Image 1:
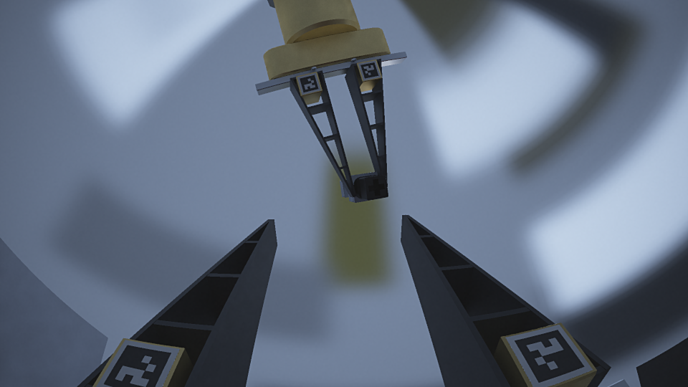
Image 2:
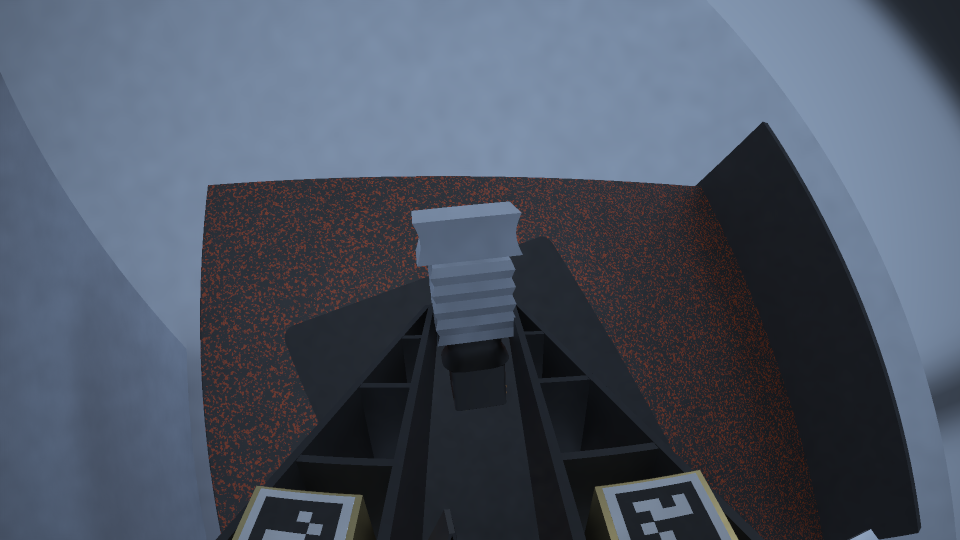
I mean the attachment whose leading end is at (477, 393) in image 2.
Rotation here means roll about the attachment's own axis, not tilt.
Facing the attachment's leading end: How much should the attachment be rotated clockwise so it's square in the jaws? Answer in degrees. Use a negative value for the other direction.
-7

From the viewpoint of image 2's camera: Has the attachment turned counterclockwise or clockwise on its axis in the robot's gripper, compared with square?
Counterclockwise

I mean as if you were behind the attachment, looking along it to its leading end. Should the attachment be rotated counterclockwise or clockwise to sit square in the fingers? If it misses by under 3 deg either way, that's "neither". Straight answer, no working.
Clockwise

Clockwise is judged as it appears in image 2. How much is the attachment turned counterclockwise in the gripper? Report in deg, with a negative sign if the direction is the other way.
7

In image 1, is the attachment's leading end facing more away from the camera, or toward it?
Toward
